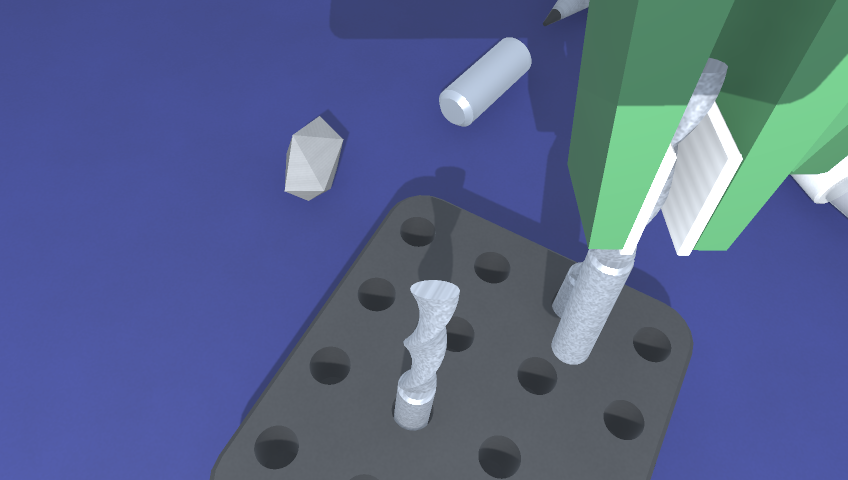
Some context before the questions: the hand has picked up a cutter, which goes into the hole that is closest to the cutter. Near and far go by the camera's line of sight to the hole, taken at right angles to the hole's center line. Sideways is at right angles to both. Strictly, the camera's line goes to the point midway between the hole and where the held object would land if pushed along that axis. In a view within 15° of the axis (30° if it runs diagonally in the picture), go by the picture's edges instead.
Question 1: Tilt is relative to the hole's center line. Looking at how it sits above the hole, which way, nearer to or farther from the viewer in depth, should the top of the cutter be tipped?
Toward the viewer

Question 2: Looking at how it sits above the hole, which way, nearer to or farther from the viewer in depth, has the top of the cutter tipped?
Away from the viewer

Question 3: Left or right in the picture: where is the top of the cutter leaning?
Left

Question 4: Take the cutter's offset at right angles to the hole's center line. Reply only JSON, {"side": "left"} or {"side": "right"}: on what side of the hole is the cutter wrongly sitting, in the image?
{"side": "right"}

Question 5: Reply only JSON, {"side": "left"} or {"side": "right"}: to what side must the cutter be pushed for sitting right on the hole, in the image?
{"side": "left"}

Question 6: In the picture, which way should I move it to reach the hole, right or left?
left
